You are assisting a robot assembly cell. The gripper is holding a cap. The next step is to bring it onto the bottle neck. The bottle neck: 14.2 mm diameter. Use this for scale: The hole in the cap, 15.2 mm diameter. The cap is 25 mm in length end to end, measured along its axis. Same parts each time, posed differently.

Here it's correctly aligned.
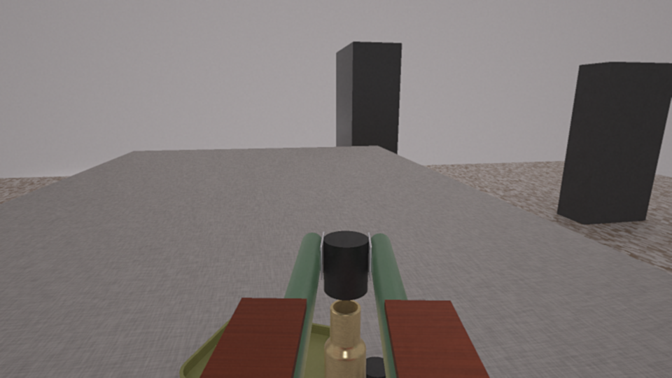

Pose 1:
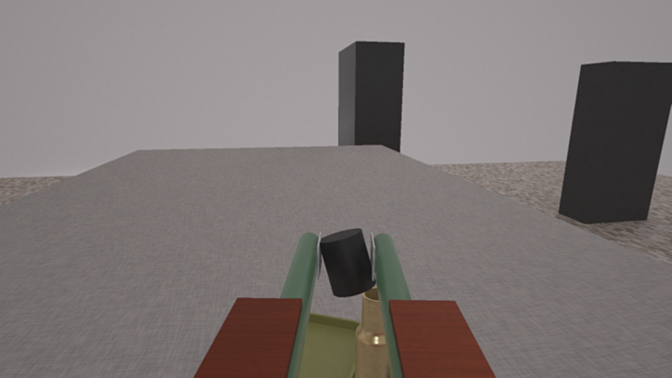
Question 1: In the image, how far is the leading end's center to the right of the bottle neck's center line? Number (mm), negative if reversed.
-10.3
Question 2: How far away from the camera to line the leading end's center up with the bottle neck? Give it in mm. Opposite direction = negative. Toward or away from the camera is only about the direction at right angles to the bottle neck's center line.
9.7
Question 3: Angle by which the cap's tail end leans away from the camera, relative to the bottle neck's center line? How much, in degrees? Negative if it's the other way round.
9
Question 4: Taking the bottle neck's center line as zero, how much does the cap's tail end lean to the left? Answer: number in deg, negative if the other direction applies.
16
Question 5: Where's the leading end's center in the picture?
[354, 288]

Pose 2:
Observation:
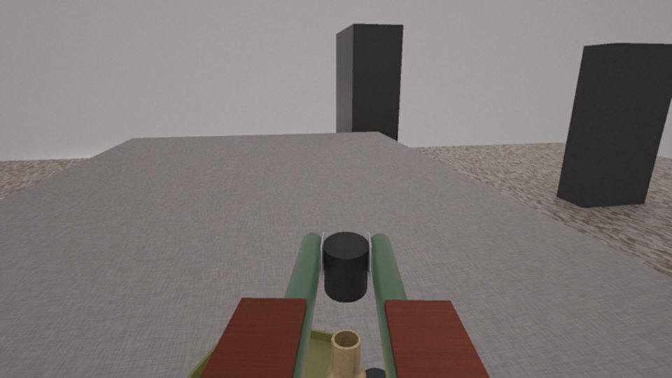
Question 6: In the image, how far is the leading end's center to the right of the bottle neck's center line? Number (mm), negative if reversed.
-0.5
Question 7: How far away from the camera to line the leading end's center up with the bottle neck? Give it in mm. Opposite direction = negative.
-3.5
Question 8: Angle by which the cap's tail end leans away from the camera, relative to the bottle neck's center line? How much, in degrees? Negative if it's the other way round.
-11
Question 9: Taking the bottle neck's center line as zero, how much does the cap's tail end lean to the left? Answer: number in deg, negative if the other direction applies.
0
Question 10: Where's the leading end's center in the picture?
[345, 287]

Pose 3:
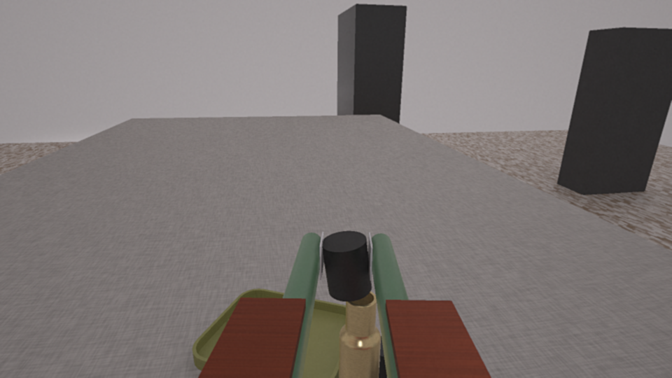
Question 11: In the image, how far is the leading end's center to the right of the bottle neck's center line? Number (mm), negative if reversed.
-5.3
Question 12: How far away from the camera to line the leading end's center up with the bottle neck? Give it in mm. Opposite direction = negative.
-0.2
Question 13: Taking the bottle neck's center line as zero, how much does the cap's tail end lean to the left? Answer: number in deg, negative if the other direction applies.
8
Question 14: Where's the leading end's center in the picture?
[350, 288]

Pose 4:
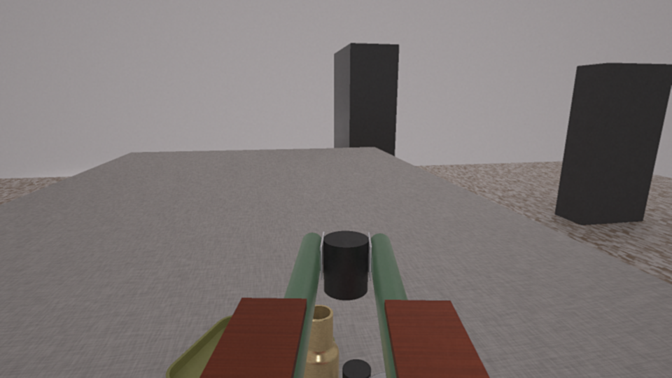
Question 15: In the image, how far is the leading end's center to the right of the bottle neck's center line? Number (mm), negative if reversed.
12.7
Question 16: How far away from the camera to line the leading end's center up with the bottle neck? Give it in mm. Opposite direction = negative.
5.5
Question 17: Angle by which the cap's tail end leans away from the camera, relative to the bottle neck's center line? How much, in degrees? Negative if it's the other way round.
0
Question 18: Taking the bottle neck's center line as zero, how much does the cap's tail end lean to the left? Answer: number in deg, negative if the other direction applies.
0
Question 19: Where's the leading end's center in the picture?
[345, 289]

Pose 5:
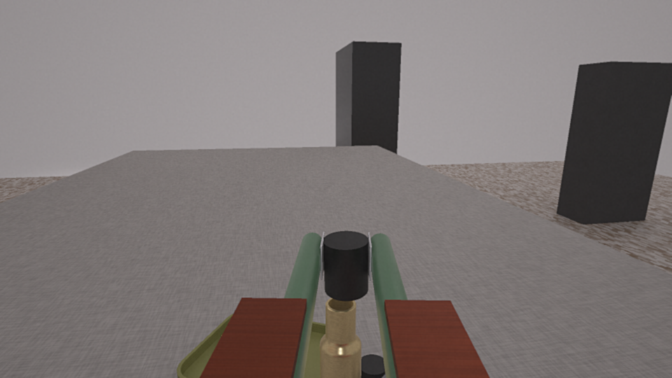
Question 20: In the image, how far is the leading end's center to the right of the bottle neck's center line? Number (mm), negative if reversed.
2.5
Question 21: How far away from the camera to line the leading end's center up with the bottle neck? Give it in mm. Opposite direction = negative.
0.1
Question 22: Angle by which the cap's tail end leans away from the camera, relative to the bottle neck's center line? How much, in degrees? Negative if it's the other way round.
-3
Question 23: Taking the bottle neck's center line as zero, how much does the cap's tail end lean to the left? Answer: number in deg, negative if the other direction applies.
1
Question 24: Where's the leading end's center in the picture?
[346, 289]

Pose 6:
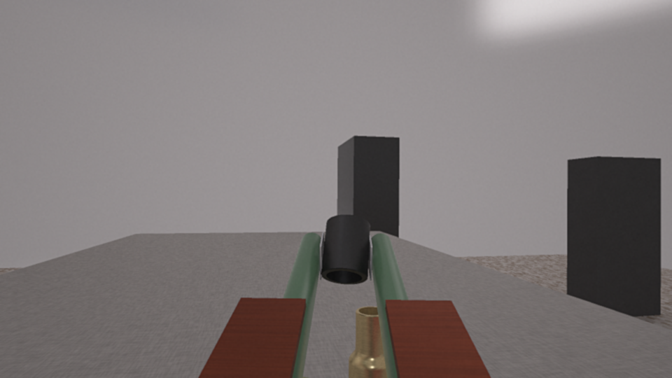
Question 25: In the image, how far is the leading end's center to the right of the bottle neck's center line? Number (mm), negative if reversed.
-12.0
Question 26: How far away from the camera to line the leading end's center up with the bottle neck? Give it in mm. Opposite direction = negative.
6.4
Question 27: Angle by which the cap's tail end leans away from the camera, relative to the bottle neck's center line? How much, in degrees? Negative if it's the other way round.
32
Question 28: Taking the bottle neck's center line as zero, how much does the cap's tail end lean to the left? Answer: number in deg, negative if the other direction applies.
-3
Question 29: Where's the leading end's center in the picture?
[344, 277]

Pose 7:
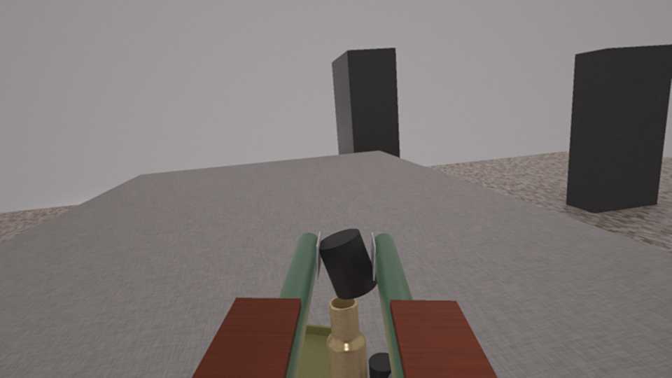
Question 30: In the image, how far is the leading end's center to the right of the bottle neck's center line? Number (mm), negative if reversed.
7.2
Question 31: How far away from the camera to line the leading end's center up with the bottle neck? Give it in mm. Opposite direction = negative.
12.1
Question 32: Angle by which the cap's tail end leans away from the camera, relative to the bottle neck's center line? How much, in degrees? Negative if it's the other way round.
2
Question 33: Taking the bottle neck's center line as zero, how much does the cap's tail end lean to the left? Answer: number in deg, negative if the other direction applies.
16
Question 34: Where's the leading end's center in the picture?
[357, 287]
